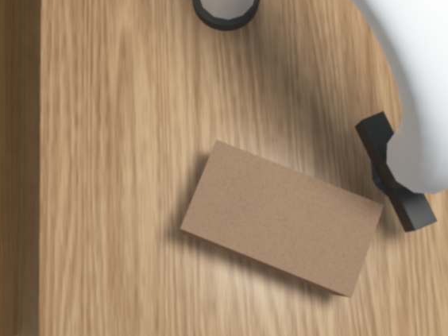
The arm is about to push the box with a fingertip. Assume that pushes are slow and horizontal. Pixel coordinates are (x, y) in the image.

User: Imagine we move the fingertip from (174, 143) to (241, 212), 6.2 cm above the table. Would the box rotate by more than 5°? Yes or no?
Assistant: Yes
